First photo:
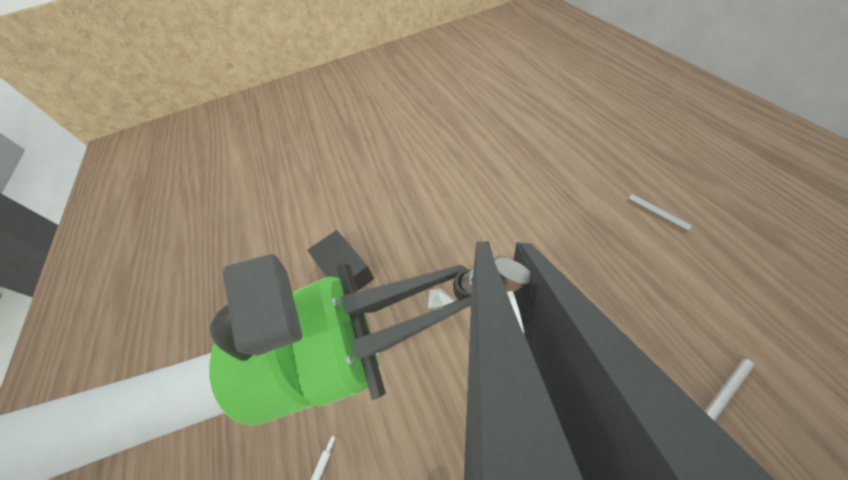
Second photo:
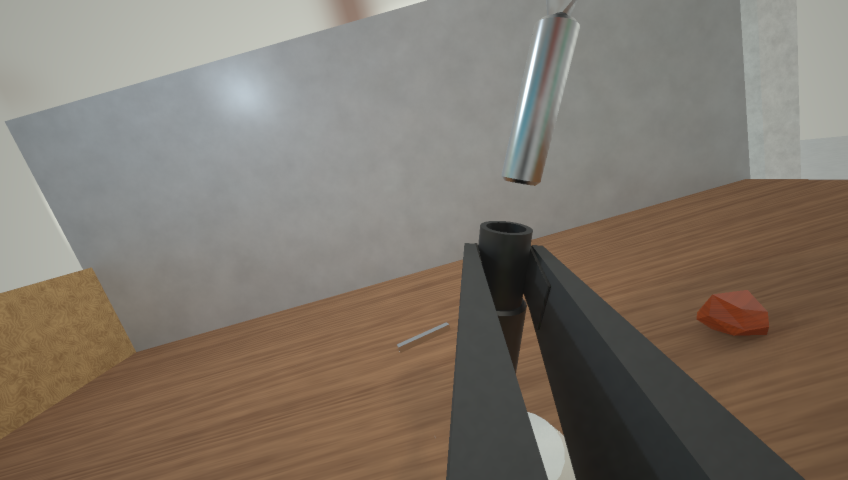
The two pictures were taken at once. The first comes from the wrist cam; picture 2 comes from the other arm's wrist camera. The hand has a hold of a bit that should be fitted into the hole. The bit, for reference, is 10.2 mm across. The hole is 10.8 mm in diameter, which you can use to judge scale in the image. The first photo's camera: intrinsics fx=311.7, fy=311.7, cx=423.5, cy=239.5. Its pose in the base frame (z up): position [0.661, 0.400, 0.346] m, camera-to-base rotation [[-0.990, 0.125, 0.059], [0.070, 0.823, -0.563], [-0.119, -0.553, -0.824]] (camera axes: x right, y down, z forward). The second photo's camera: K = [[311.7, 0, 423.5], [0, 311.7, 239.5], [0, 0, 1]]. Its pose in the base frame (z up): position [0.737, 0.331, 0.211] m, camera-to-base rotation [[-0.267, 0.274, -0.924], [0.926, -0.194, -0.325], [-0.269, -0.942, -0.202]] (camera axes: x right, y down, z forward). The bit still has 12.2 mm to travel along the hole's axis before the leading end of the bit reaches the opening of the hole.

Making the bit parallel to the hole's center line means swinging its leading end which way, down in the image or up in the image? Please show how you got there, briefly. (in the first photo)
Leading end at (471, 282)
50 mm back along its center line: (488, 277)
If it were straight, that would be at (476, 264)
The difference has a component of 13.2 px down in the image
At about 2.83 px/mm, that's 13.2 / 2.83 = 4.7 mm
Its back end leans asin(4.7 / 50) = 5° that way, so its leading end points up in the image
Answer: down
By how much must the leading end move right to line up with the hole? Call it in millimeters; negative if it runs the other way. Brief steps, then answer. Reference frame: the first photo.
Leading end at (471, 282), hole at (467, 281)
Gap along the axis ≈ 12.2 mm
Pushed straight in, it lands at (470, 285)
Its miss has a component of 2.3 px right
Scale that way ≈ 1.85 px/mm
Offset = 2.3 / 1.85 = 1.2 mm
Answer: -1.2
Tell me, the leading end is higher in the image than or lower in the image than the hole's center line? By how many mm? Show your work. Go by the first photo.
Leading end at (471, 282), hole at (467, 281)
Gap along the axis ≈ 12.2 mm
Pushed straight in, it lands at (470, 285)
Its miss has a component of 3.5 px down in the image
Scale that way ≈ 1.84 px/mm
Offset = 3.5 / 1.84 = 1.9 mm
Answer: lower, 1.9 mm
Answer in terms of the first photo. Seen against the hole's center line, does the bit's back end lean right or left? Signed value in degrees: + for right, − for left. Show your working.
Leading end at (471, 282)
50 mm back along its center line: (488, 277)
If it were straight, that would be at (476, 264)
The difference has a component of 11.7 px right
At about 2.89 px/mm, that's 11.7 / 2.89 = 4.0 mm
Its back end leans asin(4.0 / 50) = 5° that way, so its leading end points left
Answer: 5
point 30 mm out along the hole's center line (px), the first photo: (469, 273)
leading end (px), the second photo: (519, 182)
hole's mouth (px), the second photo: (506, 227)
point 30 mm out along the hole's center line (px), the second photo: (520, 110)
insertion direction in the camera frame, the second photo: [-0.04, 0.95, 0.31]
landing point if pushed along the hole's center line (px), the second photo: (513, 227)
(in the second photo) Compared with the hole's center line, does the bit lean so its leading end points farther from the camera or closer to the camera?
closer
